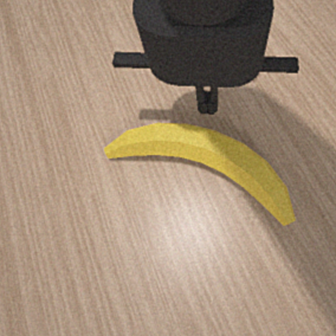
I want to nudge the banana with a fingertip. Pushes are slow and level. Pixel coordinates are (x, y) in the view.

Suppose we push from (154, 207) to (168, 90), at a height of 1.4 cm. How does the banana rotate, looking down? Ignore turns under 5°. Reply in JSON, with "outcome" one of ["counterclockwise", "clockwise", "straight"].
{"outcome": "clockwise"}
